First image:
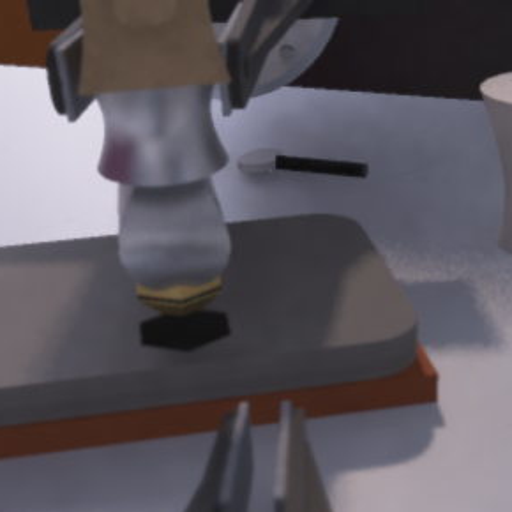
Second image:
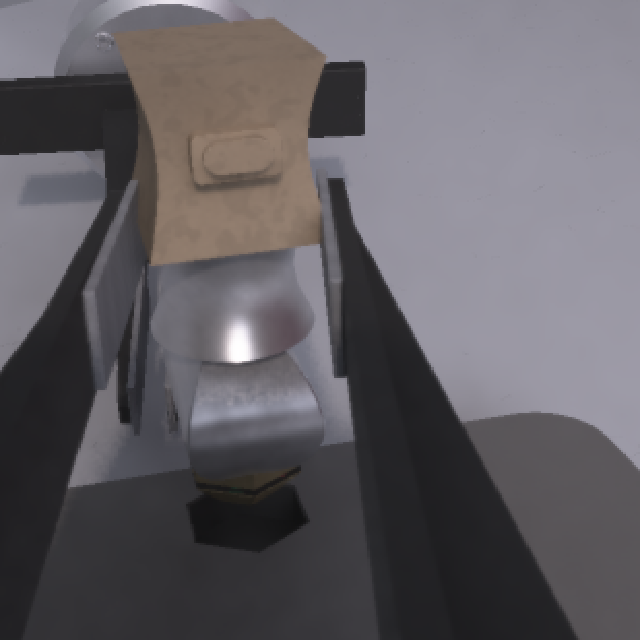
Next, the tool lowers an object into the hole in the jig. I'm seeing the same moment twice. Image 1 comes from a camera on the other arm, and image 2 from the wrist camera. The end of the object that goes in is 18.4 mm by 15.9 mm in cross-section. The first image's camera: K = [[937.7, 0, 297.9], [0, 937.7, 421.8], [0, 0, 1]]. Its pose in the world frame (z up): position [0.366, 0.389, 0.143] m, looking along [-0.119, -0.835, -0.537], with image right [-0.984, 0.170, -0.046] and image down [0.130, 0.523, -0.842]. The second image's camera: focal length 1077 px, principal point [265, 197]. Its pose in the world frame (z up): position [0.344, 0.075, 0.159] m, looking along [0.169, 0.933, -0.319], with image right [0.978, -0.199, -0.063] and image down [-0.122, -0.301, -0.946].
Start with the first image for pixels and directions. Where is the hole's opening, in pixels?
[184, 328]
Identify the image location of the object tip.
[181, 305]
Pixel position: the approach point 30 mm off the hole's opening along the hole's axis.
[166, 182]
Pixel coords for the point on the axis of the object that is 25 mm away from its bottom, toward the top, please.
[165, 181]
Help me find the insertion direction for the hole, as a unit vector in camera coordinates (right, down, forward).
[0.05, 0.84, 0.54]
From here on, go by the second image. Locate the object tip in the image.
[245, 487]
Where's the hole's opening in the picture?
[246, 512]
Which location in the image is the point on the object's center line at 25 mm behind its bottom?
[233, 341]
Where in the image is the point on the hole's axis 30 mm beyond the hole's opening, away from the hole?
[232, 339]
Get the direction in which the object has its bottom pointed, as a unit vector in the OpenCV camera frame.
[0.06, 0.95, 0.32]
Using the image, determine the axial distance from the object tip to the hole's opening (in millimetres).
4.9
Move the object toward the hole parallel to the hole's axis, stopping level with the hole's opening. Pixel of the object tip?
[247, 514]
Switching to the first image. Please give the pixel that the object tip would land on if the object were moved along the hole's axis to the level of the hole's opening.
[183, 327]
